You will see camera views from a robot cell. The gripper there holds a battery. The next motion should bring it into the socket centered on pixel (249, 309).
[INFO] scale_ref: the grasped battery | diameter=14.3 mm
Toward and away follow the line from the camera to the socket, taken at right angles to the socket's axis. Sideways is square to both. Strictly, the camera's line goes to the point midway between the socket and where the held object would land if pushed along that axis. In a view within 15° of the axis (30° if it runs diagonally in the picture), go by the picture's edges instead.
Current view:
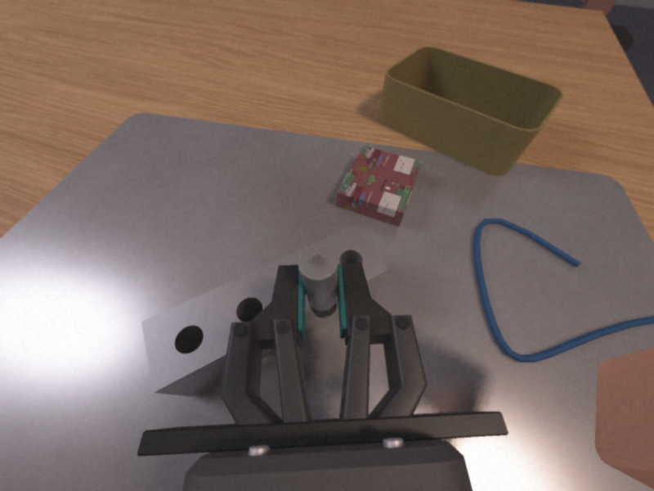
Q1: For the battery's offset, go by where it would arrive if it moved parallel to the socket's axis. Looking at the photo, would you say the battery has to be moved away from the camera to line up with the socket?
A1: Yes
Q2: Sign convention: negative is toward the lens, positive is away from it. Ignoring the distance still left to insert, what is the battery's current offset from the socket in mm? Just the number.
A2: -19
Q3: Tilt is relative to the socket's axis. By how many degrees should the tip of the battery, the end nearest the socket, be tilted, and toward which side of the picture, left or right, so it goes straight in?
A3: 3° to the left
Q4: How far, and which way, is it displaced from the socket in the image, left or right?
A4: 37 mm right
